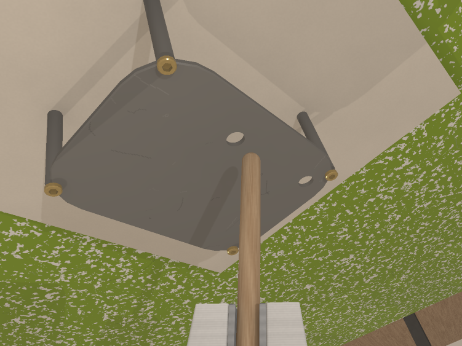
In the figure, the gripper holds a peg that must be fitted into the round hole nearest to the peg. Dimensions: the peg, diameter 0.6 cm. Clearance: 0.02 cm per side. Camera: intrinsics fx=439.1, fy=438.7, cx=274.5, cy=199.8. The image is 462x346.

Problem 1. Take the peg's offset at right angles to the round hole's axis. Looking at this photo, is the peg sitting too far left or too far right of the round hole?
It's sitting too far right.
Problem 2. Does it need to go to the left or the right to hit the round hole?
left
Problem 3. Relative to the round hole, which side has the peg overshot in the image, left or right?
Right
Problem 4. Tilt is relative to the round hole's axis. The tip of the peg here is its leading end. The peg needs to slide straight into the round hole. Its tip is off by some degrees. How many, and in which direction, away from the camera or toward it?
3 degrees, toward the camera.
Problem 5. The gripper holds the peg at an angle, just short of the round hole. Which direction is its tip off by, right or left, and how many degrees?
Right, 16 degrees
